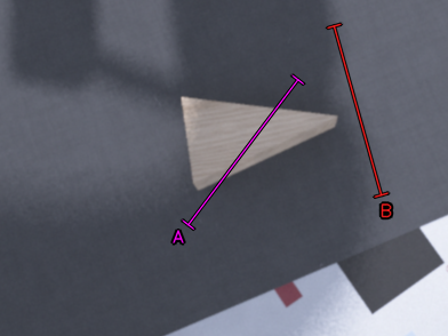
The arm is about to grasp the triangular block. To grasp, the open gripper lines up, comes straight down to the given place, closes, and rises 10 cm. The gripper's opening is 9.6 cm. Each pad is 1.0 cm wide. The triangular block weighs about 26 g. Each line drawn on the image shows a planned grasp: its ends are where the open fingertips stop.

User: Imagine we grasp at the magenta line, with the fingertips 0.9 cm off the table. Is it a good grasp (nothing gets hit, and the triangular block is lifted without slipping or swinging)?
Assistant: Yes
